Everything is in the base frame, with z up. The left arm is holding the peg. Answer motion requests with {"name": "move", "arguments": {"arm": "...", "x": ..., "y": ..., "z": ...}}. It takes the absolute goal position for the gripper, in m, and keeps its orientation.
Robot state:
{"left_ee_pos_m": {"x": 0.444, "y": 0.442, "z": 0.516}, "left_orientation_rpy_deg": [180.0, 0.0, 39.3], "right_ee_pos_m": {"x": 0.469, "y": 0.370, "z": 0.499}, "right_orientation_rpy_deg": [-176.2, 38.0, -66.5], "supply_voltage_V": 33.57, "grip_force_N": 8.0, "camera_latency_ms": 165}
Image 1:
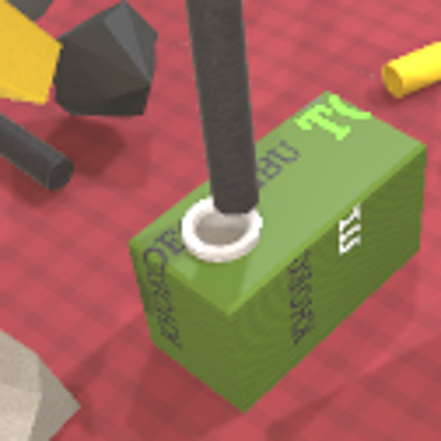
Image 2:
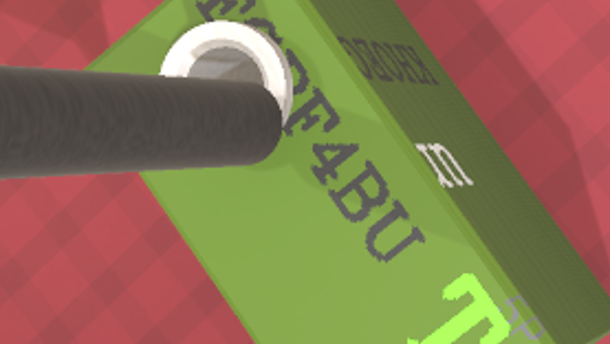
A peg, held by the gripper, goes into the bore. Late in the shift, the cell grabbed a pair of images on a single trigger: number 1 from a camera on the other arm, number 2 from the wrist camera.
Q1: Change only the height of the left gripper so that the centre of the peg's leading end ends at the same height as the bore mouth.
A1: {"name": "move", "arguments": {"arm": "left", "x": 0.444, "y": 0.442, "z": 0.514}}
